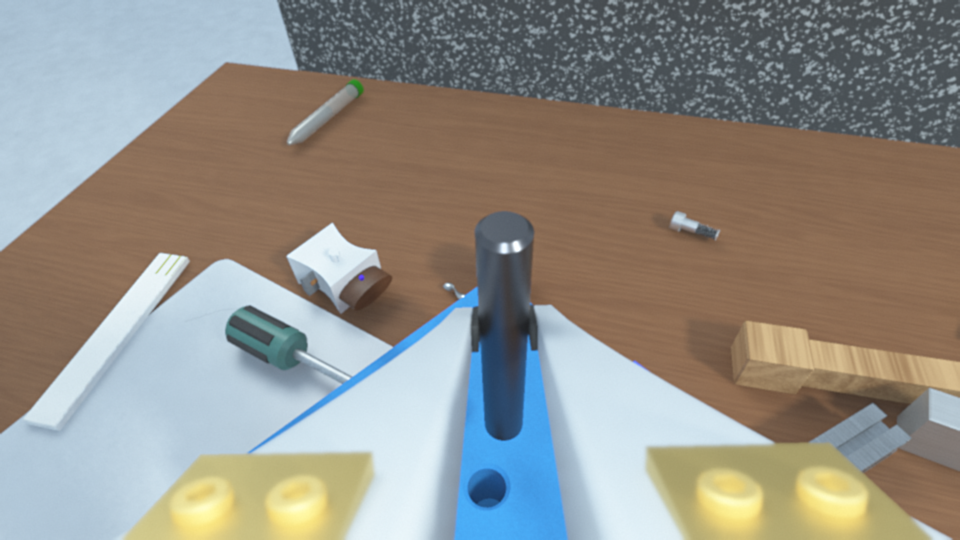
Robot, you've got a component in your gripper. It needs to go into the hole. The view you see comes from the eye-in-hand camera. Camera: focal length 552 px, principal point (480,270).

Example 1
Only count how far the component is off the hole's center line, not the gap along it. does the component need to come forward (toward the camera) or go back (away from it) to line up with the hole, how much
forward, 12.5 mm
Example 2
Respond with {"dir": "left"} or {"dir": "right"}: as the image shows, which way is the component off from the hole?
{"dir": "right"}
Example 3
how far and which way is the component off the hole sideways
6.1 mm right
